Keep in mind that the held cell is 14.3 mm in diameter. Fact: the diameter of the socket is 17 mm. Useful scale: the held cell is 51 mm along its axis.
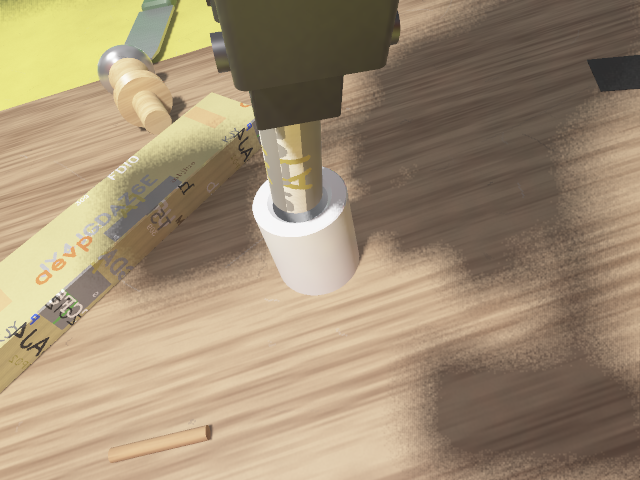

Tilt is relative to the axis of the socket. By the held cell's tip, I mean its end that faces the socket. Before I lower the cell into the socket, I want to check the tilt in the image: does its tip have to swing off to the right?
Yes
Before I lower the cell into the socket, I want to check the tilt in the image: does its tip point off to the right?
No
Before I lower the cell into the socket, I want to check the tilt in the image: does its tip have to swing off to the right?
Yes
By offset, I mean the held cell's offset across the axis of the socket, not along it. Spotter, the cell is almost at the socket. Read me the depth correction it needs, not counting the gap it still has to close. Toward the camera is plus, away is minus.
-5.6 mm
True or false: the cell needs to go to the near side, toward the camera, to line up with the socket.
False
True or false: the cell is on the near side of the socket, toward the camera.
True
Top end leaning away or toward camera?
toward
